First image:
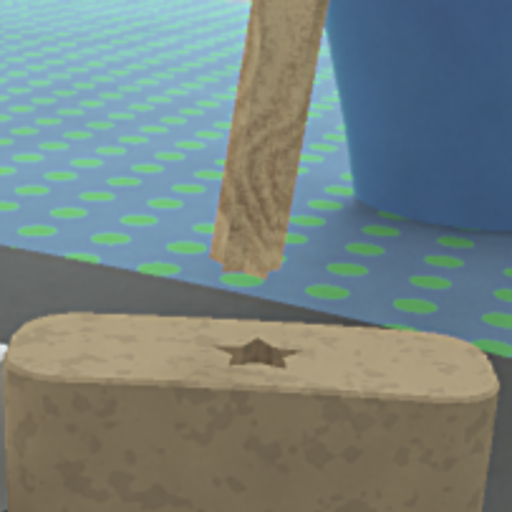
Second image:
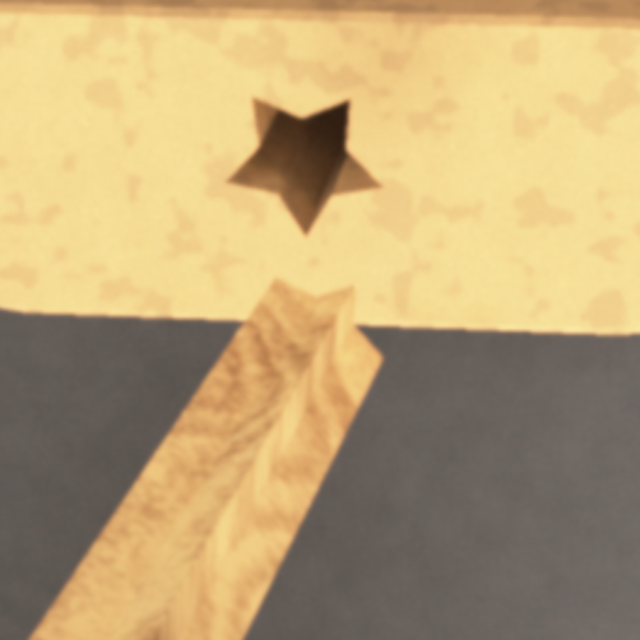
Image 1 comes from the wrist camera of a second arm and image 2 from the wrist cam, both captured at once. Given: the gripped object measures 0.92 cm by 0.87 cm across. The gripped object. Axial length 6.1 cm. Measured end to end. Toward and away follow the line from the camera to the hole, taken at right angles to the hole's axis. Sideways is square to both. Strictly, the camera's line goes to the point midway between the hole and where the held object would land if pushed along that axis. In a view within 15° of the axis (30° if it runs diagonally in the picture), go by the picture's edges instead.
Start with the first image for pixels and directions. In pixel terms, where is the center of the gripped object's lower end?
(244, 267)
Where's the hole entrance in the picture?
(257, 353)
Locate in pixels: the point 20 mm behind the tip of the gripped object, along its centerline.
(270, 114)
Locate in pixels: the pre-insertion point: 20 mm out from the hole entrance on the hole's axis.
(266, 196)
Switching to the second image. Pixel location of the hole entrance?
(303, 161)
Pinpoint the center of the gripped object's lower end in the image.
(317, 331)
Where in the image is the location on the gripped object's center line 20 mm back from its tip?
(221, 495)
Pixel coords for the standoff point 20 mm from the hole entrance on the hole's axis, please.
(245, 290)
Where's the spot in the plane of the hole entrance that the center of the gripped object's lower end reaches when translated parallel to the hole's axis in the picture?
(336, 276)
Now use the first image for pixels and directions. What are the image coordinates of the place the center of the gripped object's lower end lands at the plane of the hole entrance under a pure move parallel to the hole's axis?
(241, 329)
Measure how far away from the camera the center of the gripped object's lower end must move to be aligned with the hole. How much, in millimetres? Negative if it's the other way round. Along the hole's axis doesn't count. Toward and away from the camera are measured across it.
-9.0
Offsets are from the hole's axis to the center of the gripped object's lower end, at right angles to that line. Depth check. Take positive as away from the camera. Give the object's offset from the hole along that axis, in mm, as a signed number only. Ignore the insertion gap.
+9.0
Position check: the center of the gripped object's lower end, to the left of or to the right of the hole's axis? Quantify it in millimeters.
2.2 mm left
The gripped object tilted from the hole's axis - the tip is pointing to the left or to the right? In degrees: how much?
6.5° left
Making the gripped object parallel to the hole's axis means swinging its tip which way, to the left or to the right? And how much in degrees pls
6.5° right
